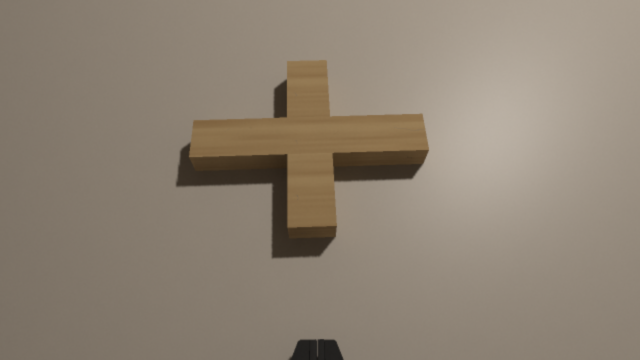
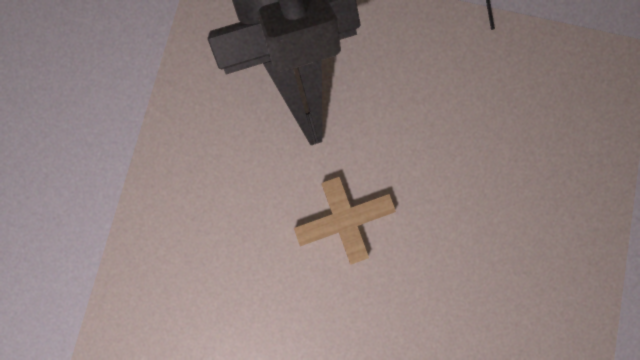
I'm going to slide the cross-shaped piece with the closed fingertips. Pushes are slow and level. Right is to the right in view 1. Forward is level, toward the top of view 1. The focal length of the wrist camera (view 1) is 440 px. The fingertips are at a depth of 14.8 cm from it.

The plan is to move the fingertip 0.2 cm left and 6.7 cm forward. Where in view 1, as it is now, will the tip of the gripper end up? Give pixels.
(311, 171)

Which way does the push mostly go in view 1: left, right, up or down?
up

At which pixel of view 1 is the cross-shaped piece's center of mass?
(309, 142)

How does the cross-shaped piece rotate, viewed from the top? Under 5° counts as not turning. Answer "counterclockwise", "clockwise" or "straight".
straight
